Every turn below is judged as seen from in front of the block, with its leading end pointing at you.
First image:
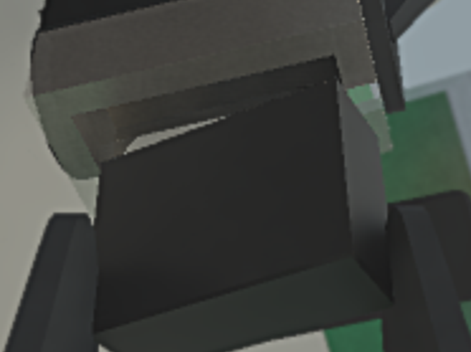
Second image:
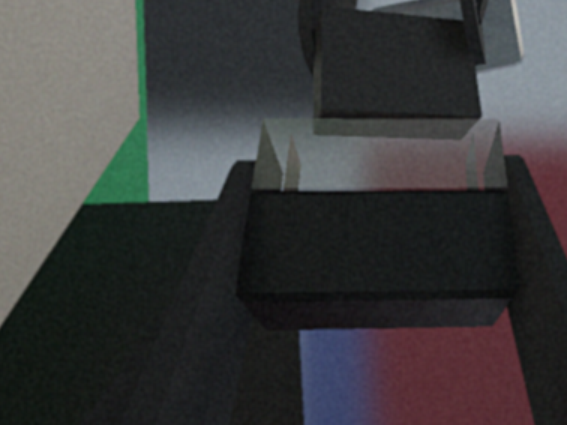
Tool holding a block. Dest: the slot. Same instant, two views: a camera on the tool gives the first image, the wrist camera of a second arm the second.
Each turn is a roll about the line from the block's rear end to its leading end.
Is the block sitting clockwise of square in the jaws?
Yes
